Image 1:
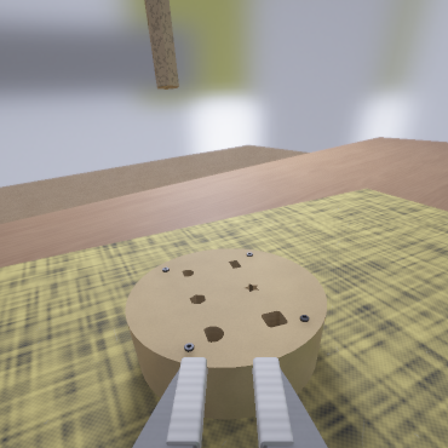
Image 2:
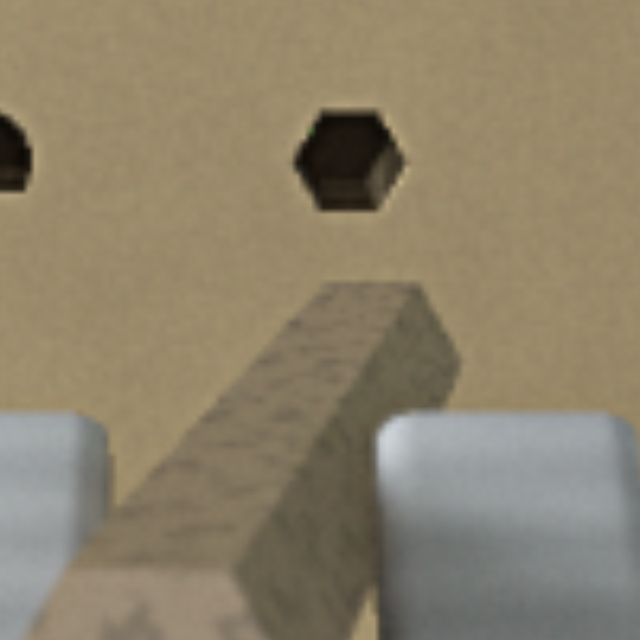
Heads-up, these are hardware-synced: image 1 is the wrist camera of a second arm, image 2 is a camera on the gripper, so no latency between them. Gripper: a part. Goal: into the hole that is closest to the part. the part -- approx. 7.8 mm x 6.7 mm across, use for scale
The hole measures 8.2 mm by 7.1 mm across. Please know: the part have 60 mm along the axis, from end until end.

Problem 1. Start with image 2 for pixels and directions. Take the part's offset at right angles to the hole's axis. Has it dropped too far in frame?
Yes

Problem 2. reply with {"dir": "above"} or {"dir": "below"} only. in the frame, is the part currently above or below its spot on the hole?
{"dir": "below"}

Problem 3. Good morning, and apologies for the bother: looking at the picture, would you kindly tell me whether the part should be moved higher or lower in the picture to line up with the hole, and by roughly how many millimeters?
Higher, by 1.8 mm

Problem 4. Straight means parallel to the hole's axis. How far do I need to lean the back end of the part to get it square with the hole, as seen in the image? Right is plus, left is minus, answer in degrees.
7°

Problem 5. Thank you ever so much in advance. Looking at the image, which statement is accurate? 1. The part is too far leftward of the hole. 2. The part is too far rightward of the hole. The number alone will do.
1

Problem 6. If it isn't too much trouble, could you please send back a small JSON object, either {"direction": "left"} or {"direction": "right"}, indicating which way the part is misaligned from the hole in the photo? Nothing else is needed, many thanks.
{"direction": "left"}
